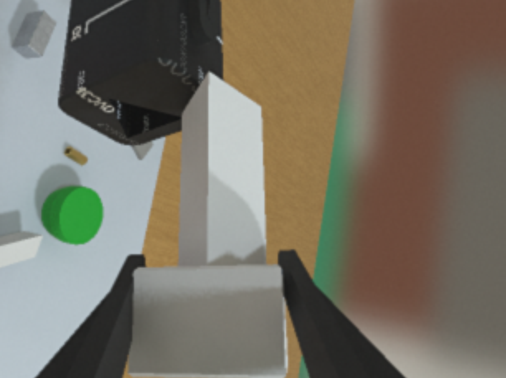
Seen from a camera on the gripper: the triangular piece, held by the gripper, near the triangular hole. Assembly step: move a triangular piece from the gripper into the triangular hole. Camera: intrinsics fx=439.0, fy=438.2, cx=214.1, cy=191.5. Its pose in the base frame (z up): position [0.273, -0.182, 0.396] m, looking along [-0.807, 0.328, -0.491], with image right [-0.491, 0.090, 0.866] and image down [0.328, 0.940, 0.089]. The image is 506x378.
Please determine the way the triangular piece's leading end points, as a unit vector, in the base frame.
[-0.56, -0.79, -0.23]

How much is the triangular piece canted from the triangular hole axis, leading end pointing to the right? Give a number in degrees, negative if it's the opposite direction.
1

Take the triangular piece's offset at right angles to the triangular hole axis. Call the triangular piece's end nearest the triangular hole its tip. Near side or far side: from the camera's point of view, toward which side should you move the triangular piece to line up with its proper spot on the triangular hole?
Far side

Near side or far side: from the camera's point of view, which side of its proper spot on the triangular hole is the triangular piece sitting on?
Near side

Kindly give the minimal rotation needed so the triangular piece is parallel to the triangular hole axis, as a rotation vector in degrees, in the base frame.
[3, -1, -2]

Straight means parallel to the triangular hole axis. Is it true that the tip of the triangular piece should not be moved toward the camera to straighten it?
Yes

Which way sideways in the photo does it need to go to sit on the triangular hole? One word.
left

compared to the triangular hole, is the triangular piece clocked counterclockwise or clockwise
clockwise

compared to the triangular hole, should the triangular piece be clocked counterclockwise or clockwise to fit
counterclockwise

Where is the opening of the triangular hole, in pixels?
[140, 119]

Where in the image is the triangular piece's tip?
[217, 95]

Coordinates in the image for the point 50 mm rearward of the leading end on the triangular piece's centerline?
[217, 235]

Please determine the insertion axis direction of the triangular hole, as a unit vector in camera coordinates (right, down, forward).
[-0.02, -0.93, 0.36]

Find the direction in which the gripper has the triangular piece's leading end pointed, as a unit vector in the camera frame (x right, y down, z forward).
[0.00, -0.95, 0.31]

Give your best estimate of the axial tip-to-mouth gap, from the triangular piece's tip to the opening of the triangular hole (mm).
1 mm

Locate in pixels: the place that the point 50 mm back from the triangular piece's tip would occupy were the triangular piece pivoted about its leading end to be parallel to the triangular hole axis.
[221, 233]
